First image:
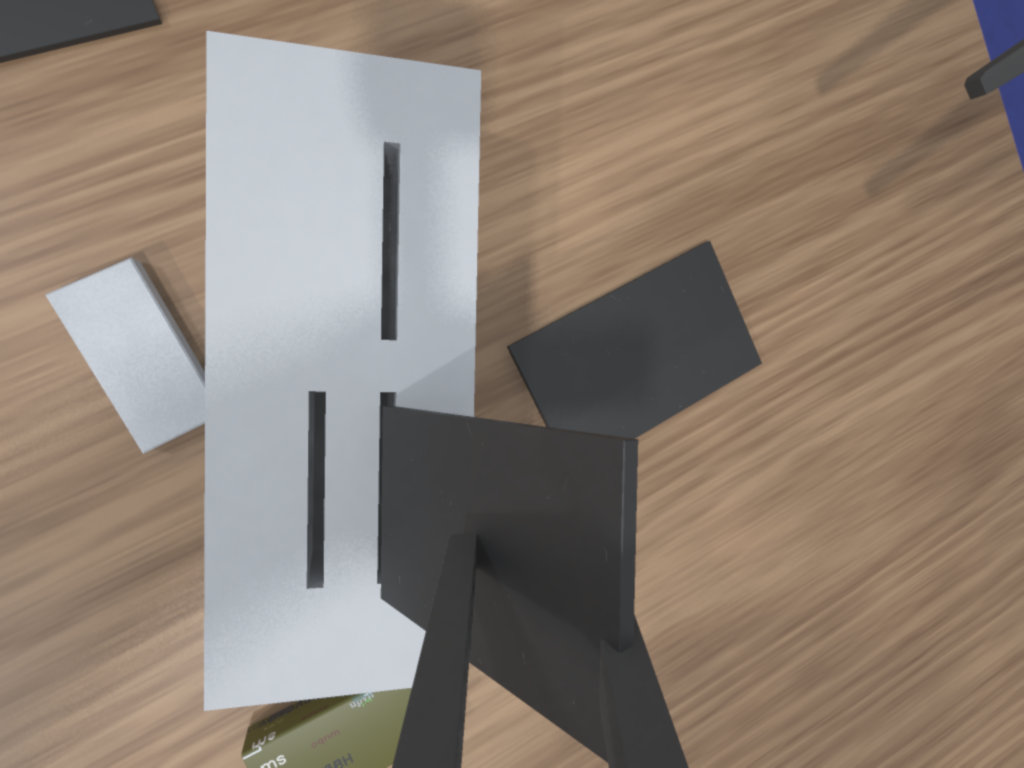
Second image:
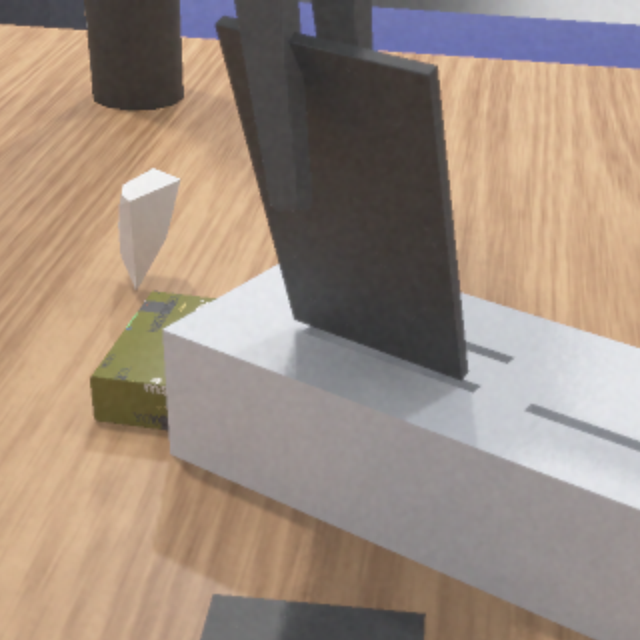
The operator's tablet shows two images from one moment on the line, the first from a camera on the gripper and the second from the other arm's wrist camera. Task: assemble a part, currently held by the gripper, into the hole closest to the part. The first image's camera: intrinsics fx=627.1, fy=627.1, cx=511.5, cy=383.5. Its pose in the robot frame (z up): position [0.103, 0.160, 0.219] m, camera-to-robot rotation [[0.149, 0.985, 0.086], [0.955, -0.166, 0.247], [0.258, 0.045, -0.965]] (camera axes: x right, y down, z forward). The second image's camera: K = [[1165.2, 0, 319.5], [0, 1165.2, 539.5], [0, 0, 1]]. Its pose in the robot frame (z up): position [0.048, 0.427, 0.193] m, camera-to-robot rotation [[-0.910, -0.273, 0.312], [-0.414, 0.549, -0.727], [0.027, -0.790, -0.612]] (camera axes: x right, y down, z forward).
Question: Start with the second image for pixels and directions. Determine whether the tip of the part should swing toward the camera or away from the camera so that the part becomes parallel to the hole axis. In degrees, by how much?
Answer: 19 degrees toward
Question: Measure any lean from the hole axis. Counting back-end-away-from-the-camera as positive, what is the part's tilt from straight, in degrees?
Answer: -19 degrees
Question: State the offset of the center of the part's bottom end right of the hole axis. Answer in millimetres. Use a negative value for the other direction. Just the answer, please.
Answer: -3
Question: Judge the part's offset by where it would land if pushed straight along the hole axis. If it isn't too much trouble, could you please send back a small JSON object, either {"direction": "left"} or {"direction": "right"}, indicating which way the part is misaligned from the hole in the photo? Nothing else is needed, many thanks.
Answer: {"direction": "left"}
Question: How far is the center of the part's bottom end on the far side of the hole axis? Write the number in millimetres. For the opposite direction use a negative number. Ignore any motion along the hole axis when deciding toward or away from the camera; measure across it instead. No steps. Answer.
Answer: 2
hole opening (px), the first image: [386, 488]
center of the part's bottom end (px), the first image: [387, 502]
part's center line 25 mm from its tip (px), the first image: [431, 520]
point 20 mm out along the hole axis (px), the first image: [391, 504]
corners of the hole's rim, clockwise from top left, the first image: [379, 391], [396, 391], [393, 582], [377, 584]
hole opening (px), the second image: [388, 357]
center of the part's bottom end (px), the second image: [378, 345]
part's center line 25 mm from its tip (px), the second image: [365, 276]
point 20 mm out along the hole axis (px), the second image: [393, 289]
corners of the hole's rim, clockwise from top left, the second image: [300, 331], [310, 325], [481, 385], [473, 392]
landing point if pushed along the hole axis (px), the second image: [377, 354]
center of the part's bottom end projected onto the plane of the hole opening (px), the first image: [386, 499]
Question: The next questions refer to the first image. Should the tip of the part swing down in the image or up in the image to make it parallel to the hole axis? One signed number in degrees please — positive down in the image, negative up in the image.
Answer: 0
